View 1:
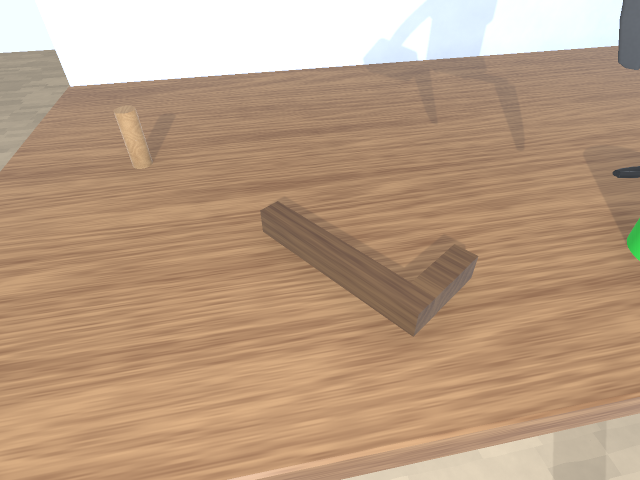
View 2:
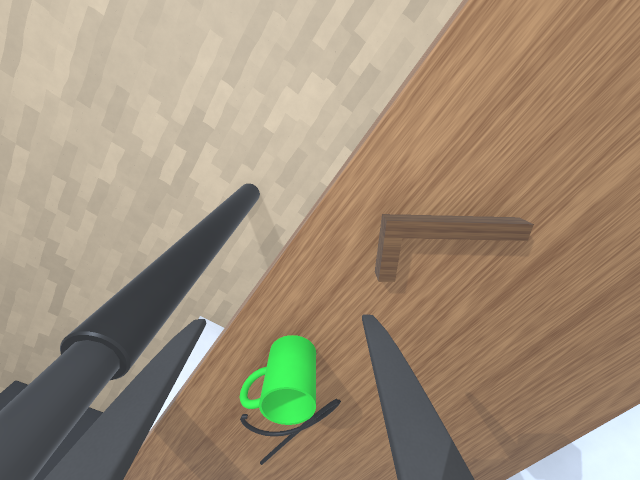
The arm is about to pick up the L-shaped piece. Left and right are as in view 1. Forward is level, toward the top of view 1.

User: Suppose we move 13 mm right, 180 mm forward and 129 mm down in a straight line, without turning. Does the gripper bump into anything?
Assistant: No.
